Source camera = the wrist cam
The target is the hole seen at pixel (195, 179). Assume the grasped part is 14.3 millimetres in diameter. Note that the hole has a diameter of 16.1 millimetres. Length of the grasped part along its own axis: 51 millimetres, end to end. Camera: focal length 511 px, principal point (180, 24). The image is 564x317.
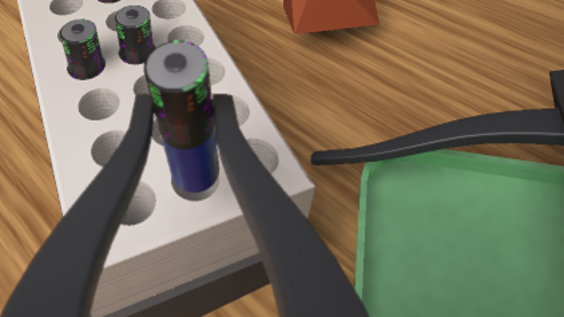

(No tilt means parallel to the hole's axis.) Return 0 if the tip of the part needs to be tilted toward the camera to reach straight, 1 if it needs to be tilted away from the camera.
0

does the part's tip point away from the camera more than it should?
yes

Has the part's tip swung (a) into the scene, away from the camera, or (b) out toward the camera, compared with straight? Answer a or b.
a

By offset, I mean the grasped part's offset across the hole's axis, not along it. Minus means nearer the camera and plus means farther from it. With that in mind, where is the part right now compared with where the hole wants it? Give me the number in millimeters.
-10.5 mm

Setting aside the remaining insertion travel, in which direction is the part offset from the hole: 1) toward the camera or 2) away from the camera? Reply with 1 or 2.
1

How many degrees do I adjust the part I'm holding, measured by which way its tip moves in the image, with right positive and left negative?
-4°

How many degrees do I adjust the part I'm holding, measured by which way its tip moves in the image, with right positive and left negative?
-4°
